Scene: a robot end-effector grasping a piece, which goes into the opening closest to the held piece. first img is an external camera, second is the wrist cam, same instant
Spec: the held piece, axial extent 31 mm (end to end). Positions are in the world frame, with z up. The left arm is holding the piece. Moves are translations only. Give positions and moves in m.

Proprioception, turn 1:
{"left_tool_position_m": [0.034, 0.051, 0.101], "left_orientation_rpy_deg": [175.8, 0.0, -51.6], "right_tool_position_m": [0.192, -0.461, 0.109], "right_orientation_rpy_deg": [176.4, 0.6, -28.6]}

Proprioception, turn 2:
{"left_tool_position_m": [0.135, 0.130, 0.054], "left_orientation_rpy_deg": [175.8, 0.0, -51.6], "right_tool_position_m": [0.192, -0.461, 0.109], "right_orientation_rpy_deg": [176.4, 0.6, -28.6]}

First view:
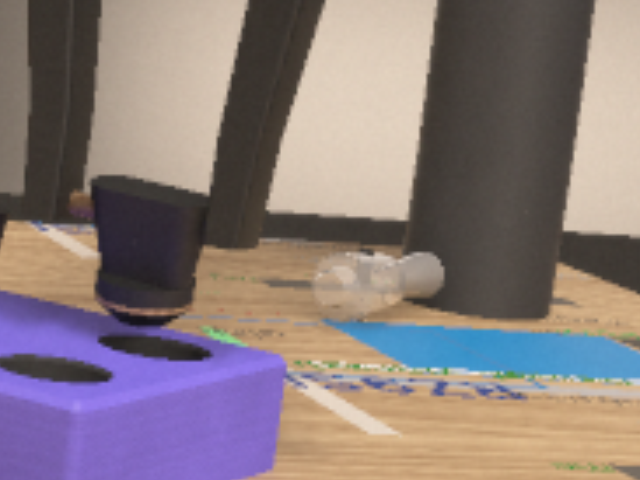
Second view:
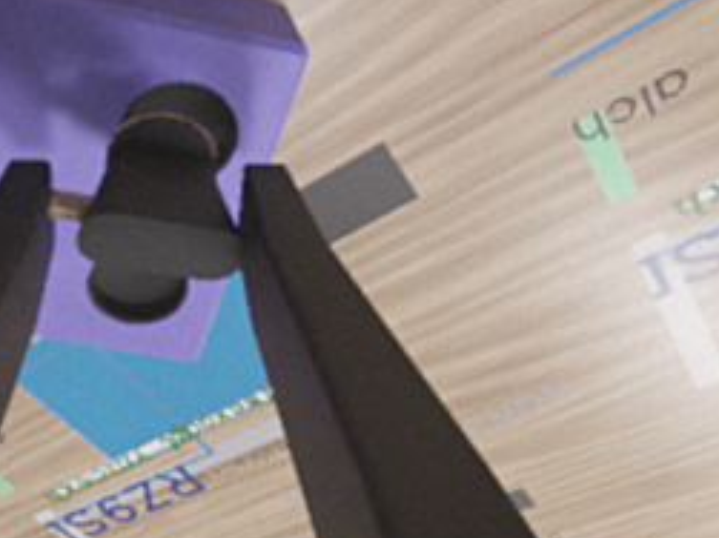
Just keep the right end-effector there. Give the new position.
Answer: [0.192, -0.461, 0.109]
